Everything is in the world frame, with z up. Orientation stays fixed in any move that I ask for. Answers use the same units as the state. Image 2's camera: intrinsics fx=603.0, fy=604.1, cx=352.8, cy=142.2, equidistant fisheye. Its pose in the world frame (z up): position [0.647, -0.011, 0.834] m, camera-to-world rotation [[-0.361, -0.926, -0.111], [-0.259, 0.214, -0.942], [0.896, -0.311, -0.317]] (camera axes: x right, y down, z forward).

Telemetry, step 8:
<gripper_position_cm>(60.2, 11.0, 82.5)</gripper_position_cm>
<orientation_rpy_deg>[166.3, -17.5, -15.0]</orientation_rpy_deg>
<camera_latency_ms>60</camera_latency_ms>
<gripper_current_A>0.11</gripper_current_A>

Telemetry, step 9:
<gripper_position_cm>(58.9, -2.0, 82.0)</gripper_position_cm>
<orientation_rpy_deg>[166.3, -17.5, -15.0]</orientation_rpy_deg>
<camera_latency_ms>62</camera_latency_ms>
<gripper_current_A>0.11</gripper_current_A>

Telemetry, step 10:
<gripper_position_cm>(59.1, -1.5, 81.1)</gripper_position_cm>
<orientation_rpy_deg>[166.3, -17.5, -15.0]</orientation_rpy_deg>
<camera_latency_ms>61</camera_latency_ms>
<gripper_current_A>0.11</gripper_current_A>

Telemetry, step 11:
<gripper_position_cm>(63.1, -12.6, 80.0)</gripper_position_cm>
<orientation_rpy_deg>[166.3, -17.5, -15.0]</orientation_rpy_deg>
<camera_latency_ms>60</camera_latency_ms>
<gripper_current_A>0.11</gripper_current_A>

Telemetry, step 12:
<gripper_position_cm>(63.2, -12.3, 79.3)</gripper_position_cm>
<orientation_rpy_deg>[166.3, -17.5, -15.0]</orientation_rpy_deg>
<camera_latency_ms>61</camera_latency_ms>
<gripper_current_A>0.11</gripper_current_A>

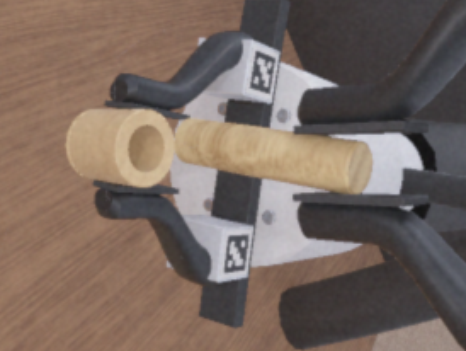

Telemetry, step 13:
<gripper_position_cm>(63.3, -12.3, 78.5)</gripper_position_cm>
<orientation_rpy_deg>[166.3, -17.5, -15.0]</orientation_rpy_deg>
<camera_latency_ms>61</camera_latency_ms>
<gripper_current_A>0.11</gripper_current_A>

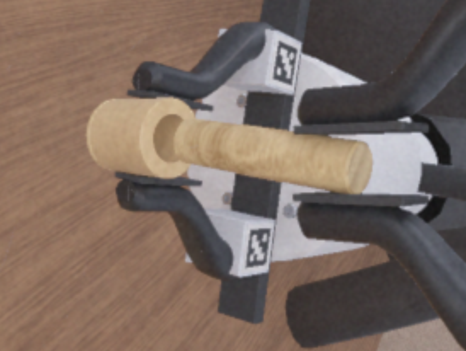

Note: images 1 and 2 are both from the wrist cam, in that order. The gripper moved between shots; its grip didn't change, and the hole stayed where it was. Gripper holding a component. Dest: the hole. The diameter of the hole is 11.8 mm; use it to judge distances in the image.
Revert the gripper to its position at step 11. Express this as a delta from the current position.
(-0.2, -0.3, 1.5)
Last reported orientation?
[166.3, -17.5, -15.0]
